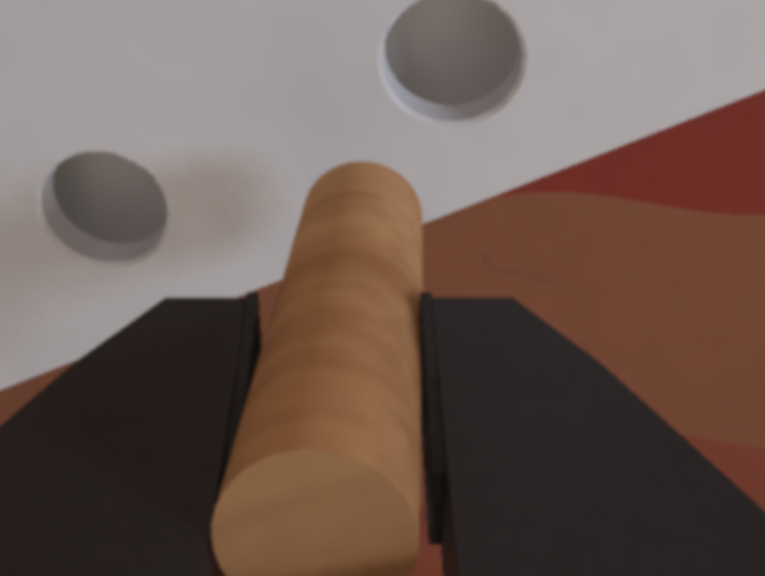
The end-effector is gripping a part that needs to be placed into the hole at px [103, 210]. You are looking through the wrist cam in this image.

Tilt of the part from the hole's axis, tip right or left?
right
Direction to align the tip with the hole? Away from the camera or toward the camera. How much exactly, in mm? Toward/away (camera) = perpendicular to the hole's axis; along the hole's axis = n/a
away, 14.9 mm
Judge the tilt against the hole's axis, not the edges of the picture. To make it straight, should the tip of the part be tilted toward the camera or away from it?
The tip should be tilted 7° toward the camera.
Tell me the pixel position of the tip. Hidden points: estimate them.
[362, 217]
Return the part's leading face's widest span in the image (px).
120 px
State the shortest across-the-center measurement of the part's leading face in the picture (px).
110 px
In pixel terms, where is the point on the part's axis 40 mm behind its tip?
[320, 500]
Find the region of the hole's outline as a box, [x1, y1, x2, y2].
[40, 153, 165, 264]
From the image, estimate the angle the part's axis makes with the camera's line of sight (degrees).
23°
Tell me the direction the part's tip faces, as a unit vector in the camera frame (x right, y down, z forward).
[0.06, -0.29, 0.95]
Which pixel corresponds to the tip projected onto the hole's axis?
[73, 264]
